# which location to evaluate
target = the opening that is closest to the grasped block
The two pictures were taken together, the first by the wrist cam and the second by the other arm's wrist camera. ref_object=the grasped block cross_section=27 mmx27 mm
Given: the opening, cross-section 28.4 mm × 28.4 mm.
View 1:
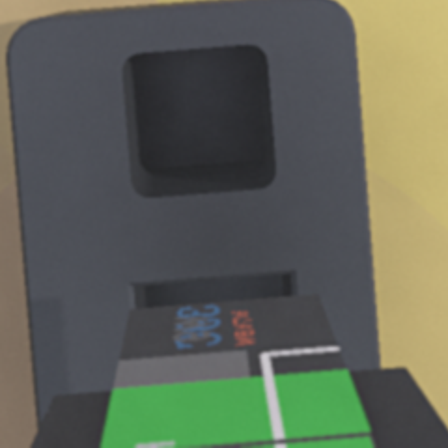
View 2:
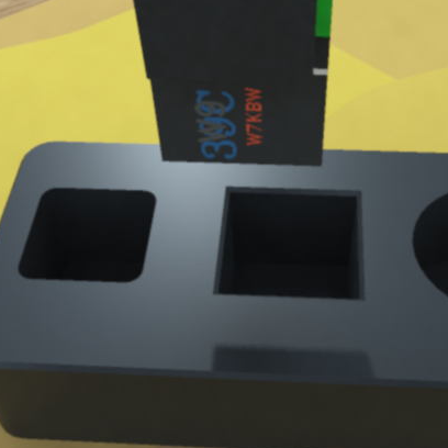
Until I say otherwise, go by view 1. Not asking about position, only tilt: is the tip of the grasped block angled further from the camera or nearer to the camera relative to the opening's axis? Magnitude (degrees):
0.0 degrees

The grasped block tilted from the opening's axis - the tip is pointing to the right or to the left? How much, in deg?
0.0 degrees

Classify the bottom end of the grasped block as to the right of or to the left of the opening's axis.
Right

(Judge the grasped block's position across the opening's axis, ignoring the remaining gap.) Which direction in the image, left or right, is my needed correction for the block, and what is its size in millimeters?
Left, 1.7 mm

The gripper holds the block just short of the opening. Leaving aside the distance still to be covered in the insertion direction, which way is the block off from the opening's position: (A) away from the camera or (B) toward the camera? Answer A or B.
B

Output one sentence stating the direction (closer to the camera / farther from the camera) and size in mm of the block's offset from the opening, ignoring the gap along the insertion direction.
The block is 8.6 mm closer to the camera.

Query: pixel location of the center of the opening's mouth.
[218, 360]

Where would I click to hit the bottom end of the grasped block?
[231, 392]

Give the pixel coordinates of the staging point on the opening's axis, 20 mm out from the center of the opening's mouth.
[221, 412]

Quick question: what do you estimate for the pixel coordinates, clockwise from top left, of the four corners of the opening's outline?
[133, 288], [291, 275], [303, 431], [145, 444]

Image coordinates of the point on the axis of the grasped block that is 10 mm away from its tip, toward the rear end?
[233, 425]

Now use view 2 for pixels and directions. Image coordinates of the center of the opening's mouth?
[291, 239]

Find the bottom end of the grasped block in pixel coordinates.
[247, 115]

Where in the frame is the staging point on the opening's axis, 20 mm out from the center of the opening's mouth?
[292, 171]

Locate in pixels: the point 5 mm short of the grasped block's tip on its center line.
[246, 93]

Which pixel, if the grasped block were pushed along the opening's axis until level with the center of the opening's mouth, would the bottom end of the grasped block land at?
[251, 231]

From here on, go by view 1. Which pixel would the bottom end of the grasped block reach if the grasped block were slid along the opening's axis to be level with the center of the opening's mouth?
[224, 311]
